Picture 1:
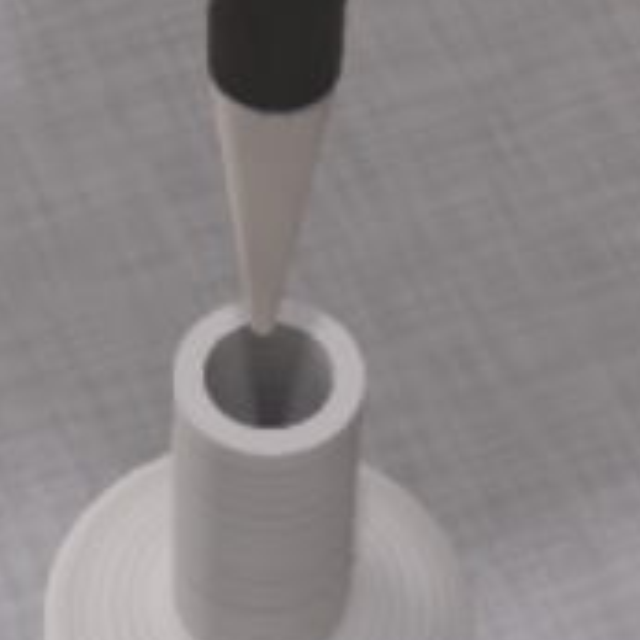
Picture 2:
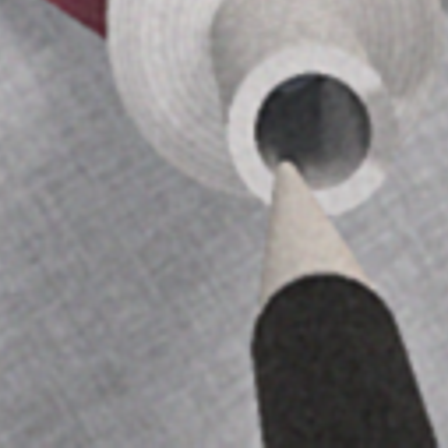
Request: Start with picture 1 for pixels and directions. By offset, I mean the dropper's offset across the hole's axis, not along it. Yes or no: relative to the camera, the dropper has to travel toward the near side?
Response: No
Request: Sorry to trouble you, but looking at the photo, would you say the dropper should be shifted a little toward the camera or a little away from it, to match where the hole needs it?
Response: away
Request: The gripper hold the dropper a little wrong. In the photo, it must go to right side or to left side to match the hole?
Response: Right side
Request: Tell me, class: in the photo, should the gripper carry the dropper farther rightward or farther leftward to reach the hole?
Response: It should carry it farther rightward.
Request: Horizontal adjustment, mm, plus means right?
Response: 0.6 mm
